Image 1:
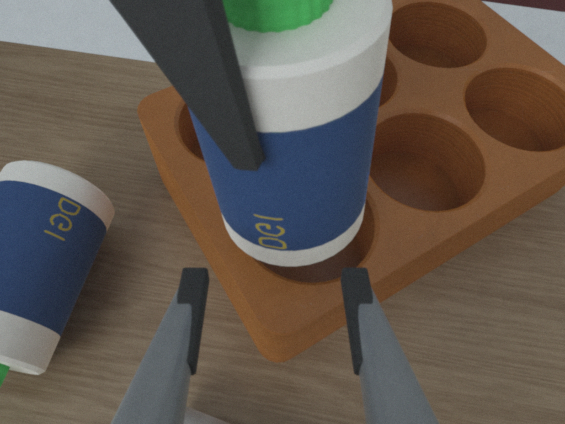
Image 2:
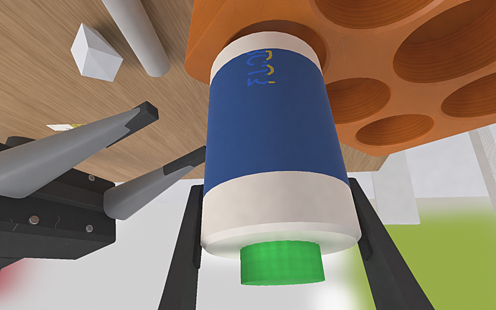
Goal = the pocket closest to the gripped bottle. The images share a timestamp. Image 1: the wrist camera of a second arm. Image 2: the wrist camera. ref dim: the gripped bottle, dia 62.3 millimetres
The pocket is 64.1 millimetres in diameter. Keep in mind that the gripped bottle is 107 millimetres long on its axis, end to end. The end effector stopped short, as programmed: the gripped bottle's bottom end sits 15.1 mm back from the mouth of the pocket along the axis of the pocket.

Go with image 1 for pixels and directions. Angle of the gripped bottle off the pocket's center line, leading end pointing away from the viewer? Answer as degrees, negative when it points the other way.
-5

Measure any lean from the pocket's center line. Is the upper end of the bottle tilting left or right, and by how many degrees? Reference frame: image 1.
Left, 7 degrees

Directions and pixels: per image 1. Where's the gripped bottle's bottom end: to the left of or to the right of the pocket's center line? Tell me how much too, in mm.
Left, 8 mm

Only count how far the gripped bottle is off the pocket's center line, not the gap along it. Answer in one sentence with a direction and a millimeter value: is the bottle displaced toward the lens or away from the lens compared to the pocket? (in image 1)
It is displaced 4 mm toward the lens.

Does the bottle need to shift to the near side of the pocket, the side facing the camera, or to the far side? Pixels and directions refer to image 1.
far
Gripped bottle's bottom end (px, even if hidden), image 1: (292, 207)
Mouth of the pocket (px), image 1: (309, 218)
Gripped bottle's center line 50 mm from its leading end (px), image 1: (285, 123)
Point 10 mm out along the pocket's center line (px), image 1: (311, 207)
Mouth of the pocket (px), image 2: (273, 66)
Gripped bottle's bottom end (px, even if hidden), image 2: (264, 78)
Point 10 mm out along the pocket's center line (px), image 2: (273, 79)
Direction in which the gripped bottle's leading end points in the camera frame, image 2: [-0.03, -0.86, 0.50]
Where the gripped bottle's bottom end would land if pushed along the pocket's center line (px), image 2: (264, 57)
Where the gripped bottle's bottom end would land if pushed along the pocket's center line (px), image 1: (291, 223)
